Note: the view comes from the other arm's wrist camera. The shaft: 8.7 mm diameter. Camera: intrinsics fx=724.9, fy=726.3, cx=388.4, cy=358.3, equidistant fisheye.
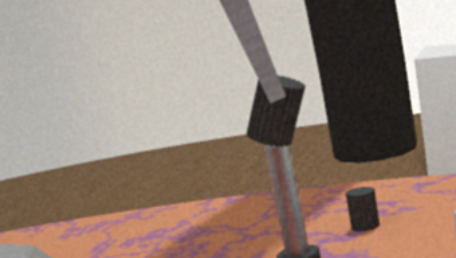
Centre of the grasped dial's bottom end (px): (268, 138)
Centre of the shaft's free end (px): (276, 144)
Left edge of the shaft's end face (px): (264, 147)
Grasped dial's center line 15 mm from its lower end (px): (278, 95)
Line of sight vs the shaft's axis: 79°
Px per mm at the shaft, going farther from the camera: 0.6
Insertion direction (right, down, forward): [0.13, 0.86, 0.49]
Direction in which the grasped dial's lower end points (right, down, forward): [-0.27, 0.80, 0.53]
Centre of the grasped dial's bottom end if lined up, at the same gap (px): (275, 135)
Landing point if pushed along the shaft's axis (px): (270, 147)
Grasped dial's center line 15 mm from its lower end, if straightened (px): (260, 94)

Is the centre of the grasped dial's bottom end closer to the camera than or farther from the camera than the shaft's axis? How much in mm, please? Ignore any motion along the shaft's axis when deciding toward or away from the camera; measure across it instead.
Can't tell exactly from this view: probably between 6.0 mm closer and 4.0 mm farther. A closer look or another angle would help.

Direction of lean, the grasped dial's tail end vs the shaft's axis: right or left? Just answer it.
Right

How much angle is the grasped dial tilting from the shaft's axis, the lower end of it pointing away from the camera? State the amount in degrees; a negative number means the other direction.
9

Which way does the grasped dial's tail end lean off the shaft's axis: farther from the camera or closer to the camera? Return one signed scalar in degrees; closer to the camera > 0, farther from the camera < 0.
9
